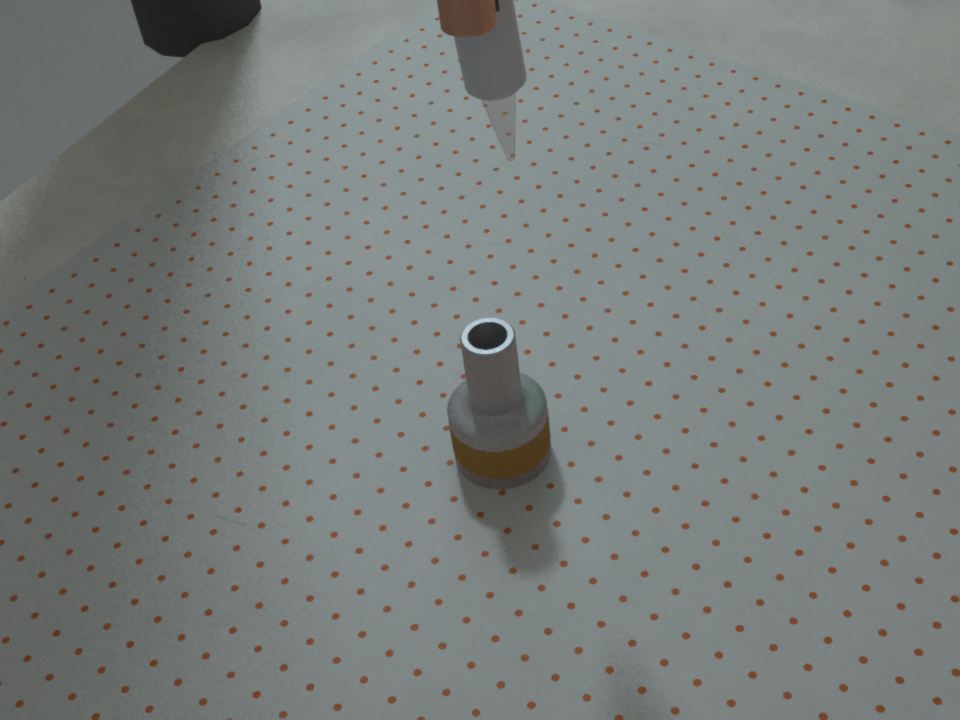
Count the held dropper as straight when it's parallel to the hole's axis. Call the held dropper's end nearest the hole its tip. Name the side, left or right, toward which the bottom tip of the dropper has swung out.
right
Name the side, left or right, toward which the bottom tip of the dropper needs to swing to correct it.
left
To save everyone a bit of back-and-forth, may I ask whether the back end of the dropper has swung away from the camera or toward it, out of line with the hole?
Toward
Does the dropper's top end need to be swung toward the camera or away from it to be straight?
The top end needs to be swung away from the camera.
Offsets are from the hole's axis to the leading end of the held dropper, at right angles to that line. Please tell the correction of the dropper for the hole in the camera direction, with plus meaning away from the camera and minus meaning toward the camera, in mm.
-8.9 mm
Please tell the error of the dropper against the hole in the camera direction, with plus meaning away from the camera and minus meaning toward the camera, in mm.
+8.9 mm
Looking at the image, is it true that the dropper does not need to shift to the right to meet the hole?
Yes
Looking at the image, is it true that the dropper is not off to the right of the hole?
No
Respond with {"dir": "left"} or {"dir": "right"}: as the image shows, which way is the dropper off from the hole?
{"dir": "right"}
